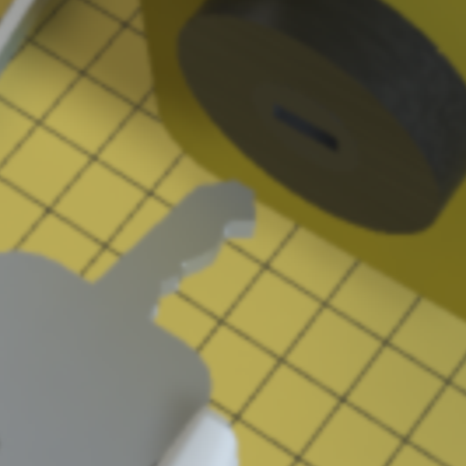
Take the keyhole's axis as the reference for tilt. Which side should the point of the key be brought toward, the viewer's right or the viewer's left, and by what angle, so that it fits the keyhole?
The viewer's left, 7°
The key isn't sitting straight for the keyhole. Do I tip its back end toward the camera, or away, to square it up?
Away
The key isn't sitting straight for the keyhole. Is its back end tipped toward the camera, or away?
Toward
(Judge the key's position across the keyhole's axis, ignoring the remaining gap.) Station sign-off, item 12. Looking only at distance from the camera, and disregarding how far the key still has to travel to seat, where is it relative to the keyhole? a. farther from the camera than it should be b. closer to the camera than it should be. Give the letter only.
b
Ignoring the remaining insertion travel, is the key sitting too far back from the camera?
No.
